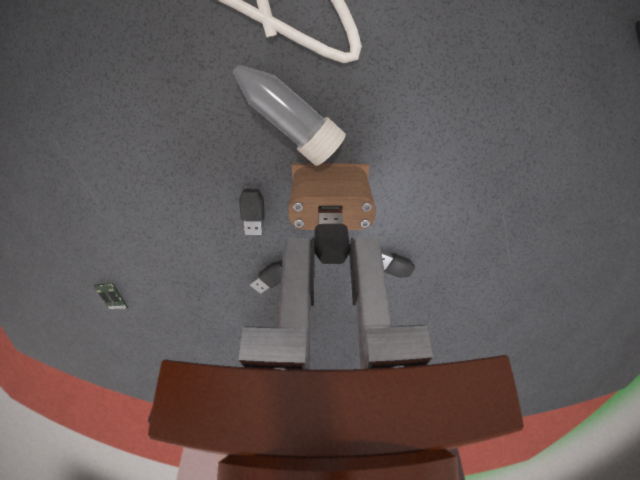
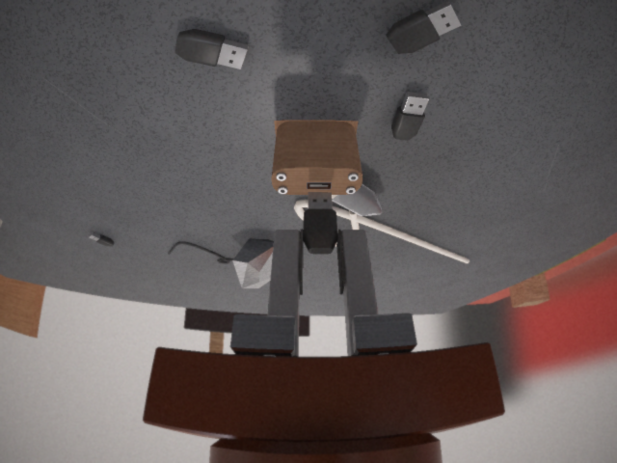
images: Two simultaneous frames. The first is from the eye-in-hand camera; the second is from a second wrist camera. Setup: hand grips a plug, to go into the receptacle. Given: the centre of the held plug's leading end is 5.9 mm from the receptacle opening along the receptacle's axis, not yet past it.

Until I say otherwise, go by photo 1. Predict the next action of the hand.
It's lined up and straight, so guide it straight in.
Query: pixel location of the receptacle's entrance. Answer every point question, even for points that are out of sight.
(330, 209)
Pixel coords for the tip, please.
(330, 216)
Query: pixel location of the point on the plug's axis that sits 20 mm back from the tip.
(331, 240)
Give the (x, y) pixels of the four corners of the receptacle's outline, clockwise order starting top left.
(318, 205), (342, 206), (341, 213), (318, 213)
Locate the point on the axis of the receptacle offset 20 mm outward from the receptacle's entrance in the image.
(331, 232)
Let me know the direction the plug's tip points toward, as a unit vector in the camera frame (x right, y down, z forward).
[-0.01, -0.63, 0.77]
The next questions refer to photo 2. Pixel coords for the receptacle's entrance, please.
(319, 185)
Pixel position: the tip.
(319, 194)
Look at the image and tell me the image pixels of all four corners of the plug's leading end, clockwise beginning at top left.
(307, 191), (331, 191), (331, 197), (308, 197)
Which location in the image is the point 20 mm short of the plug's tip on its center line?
(320, 227)
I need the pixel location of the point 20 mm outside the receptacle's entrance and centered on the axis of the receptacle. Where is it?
(319, 217)
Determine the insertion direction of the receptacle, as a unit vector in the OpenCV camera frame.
[0.00, -0.85, 0.52]
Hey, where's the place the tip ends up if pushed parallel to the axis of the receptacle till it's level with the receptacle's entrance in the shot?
(319, 185)
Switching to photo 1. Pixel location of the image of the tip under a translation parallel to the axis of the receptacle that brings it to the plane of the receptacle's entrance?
(330, 209)
